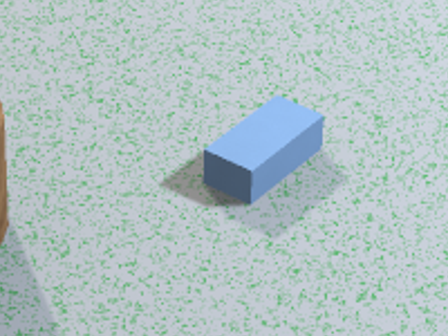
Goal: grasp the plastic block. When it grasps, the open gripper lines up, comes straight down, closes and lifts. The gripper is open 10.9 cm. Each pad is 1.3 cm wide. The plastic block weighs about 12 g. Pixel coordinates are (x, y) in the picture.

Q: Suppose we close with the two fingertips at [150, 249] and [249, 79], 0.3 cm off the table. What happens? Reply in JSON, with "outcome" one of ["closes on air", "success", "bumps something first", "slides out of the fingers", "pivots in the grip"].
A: {"outcome": "slides out of the fingers"}
